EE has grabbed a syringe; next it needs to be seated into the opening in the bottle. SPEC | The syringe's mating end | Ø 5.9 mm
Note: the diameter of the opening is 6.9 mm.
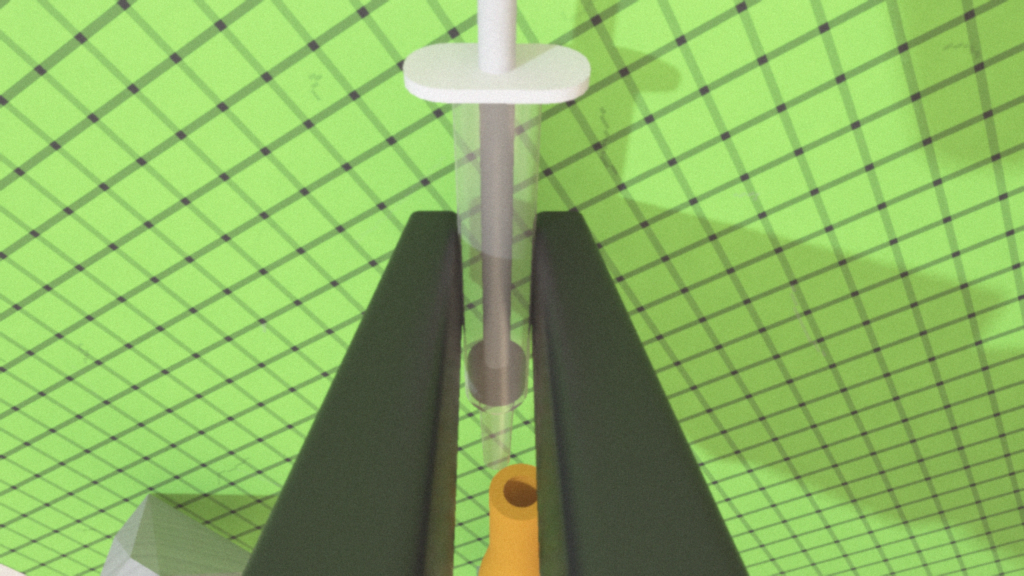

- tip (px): [496, 458]
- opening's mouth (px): [521, 491]
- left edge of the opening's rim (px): [503, 490]
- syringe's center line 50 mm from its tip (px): [496, 245]
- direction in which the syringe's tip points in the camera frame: [-0.02, 0.73, 0.68]
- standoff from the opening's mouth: 8 mm
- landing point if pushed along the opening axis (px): [496, 483]
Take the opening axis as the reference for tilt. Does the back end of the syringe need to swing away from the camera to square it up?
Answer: Yes
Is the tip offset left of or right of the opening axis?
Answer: left
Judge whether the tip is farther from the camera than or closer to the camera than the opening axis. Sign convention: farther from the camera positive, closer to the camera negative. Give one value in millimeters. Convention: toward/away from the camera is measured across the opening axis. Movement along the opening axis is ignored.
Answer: 2
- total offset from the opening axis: 5 mm
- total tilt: 2 degrees
